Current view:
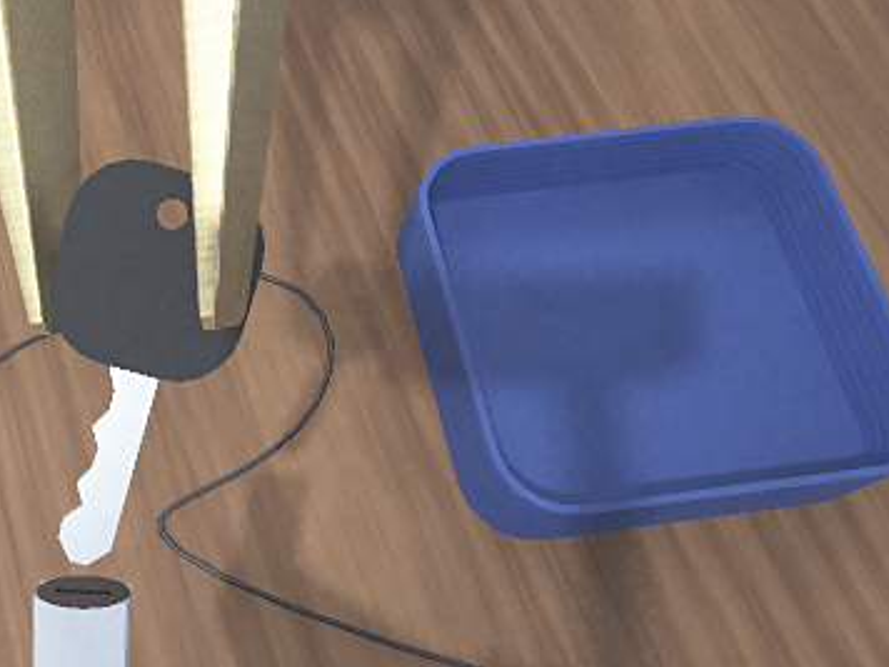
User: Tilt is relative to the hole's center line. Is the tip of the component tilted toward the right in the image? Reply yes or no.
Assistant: no
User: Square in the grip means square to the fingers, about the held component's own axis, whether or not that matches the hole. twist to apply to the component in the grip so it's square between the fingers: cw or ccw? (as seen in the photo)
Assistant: cw
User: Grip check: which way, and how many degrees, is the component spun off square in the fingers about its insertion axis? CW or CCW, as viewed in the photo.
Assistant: CCW 24°
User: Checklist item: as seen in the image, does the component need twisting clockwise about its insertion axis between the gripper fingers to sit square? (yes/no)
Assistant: Yes
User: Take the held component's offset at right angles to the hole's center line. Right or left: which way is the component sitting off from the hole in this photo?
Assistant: left
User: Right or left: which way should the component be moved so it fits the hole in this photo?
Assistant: right
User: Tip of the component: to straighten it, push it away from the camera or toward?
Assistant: Toward
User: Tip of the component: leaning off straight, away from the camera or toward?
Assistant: Away
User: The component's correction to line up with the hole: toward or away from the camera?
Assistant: Away
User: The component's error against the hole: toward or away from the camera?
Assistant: Toward
